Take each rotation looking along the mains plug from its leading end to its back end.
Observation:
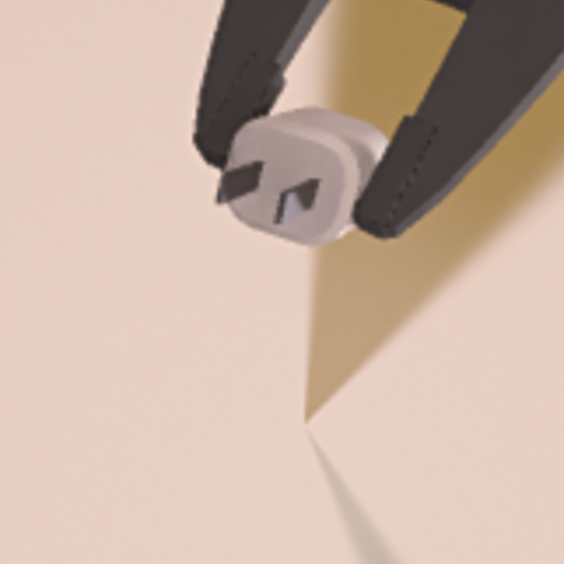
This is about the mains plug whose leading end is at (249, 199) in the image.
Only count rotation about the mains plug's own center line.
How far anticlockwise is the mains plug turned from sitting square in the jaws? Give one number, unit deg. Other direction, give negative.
5
